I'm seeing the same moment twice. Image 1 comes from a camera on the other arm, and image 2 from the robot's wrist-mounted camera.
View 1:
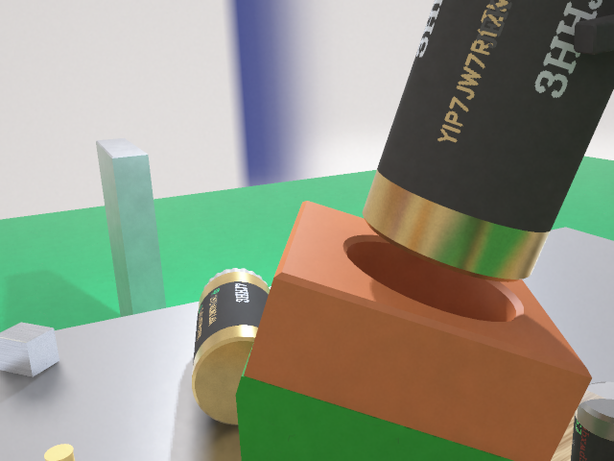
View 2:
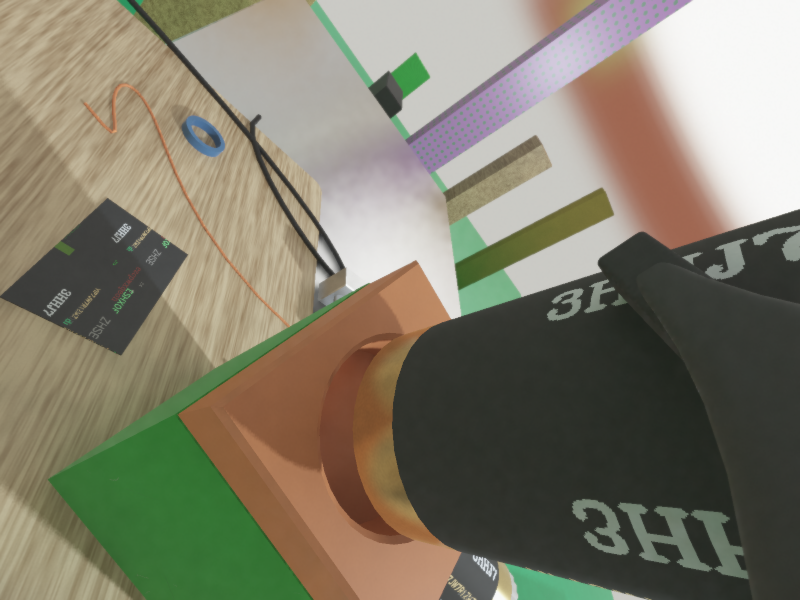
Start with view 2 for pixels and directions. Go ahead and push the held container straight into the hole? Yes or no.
Yes. It's lined up and straight, so guide it straight in.
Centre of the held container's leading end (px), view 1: (443,244)
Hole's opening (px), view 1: (432,273)
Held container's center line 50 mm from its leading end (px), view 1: (497,106)
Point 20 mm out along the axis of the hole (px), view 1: (452,222)
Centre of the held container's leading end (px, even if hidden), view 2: (428,427)
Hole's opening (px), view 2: (404,428)
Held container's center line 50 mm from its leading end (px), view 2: (586,419)
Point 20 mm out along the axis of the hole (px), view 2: (448,426)
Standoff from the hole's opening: 0.0116 m
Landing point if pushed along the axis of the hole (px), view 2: (404,428)
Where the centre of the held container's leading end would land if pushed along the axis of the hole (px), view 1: (431,273)
